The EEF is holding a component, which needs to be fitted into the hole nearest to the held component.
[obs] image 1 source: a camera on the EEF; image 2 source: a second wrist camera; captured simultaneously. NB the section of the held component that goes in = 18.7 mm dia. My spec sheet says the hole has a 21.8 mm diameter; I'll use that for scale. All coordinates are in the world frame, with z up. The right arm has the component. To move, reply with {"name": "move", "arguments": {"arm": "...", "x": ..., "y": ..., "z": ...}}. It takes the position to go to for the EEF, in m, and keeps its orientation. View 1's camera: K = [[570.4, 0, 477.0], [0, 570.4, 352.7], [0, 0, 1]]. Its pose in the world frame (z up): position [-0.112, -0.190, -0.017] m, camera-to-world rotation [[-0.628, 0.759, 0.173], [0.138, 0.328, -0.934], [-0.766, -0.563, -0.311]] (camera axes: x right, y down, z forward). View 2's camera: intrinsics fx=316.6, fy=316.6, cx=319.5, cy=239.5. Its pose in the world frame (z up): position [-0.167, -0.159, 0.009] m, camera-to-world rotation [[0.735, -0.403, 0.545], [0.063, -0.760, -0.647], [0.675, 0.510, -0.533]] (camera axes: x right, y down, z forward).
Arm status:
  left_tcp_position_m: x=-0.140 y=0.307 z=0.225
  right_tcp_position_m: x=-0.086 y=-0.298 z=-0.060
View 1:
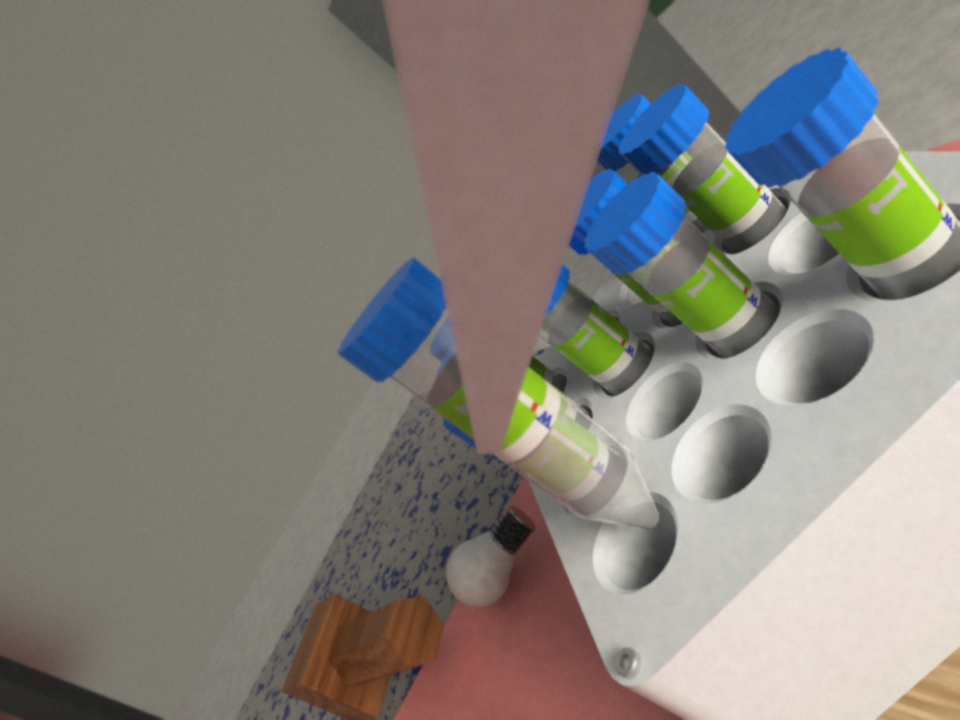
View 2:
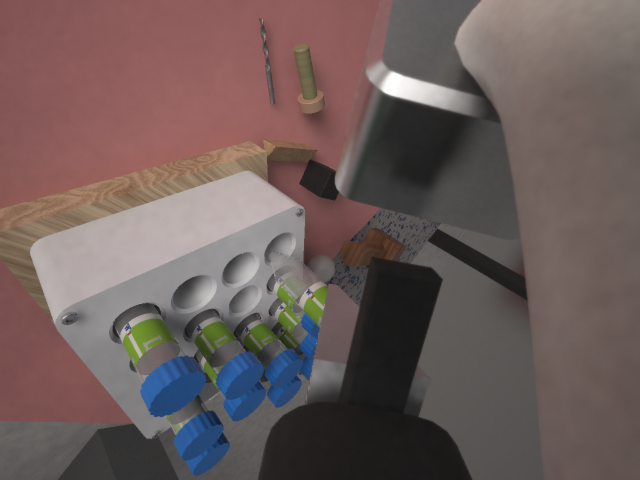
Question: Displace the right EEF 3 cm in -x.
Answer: {"name": "move", "arguments": {"arm": "right", "x": -0.116, "y": -0.298, "z": -0.060}}
